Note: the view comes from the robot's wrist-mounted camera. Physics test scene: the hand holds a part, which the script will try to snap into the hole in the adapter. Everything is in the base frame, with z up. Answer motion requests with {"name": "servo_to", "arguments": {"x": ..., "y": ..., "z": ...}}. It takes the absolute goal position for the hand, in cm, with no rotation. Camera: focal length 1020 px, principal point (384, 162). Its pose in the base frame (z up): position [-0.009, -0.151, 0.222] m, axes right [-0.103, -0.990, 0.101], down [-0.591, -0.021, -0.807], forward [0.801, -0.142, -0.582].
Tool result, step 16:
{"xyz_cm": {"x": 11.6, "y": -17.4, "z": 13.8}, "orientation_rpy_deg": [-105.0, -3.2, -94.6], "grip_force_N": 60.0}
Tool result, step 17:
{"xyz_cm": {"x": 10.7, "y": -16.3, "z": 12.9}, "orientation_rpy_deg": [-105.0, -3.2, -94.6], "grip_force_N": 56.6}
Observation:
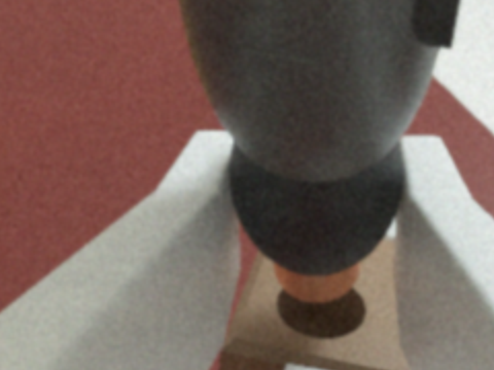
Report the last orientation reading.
[-105.0, -3.2, -94.6]

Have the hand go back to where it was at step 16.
{"name": "servo_to", "arguments": {"x": 11.6, "y": -17.4, "z": 13.8}}

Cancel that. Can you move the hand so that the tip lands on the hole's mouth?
{"name": "servo_to", "arguments": {"x": 10.6, "y": -16.4, "z": 12.2}}

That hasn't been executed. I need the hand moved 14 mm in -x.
{"name": "servo_to", "arguments": {"x": 9.3, "y": -16.3, "z": 12.9}}
